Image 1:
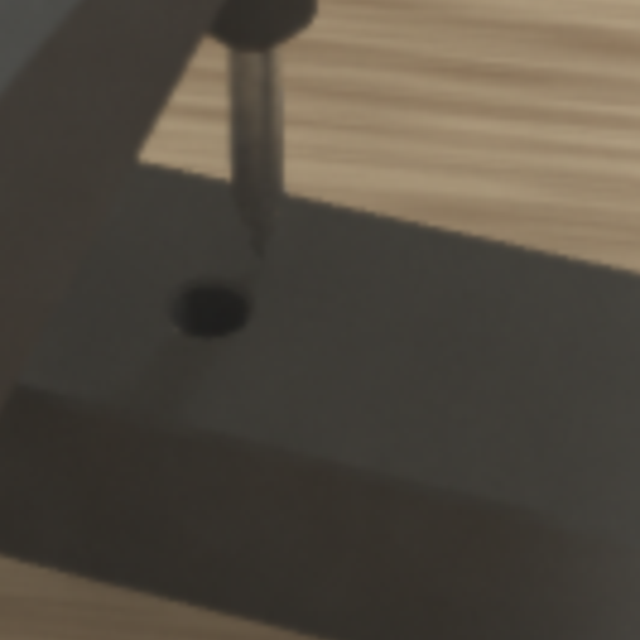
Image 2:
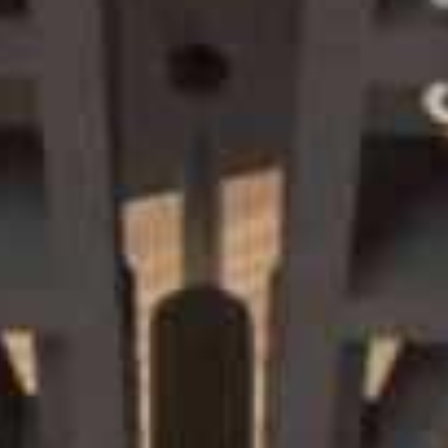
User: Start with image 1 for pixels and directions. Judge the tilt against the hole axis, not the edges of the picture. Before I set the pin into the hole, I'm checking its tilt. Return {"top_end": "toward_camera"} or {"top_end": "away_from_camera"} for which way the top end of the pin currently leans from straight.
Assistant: {"top_end": "away_from_camera"}
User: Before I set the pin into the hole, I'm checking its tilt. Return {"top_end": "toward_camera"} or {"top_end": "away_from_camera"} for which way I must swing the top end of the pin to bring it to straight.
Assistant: {"top_end": "toward_camera"}
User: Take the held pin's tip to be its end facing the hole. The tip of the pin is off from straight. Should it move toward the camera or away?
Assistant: away
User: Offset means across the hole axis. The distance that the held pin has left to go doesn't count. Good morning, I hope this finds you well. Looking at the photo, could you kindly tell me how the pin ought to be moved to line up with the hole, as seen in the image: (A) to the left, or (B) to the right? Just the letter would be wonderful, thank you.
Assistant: A
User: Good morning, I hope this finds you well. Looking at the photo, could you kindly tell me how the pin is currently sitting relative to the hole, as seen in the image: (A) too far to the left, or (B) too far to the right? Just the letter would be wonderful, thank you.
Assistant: B
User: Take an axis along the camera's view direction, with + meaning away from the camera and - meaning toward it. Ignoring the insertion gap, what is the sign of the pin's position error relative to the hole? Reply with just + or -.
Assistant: +
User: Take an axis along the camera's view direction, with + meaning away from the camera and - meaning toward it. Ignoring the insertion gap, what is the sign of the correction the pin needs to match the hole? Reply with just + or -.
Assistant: -
